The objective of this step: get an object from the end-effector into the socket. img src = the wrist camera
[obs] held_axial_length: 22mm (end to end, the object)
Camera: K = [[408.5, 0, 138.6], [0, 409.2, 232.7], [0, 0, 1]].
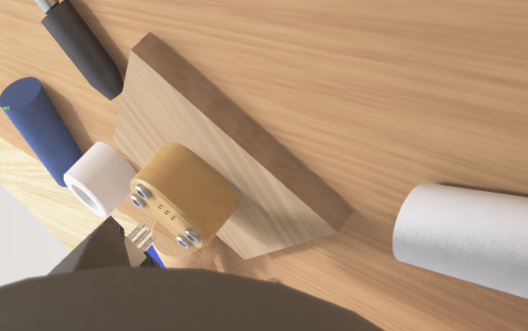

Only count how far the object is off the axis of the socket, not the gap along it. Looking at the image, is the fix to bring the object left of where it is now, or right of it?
The fix is to bring it right.
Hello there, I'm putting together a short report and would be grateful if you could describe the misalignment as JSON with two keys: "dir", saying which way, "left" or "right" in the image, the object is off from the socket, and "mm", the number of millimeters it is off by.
{"dir": "left", "mm": 0.7}
